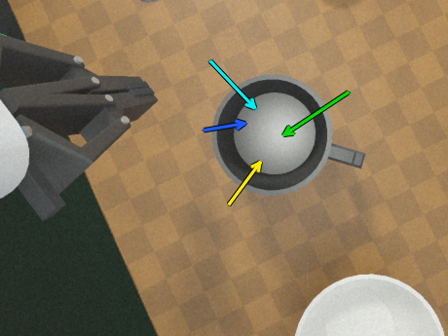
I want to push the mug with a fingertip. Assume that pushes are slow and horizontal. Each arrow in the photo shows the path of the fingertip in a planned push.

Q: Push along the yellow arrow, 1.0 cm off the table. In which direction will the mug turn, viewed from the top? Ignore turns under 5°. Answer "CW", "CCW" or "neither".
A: neither
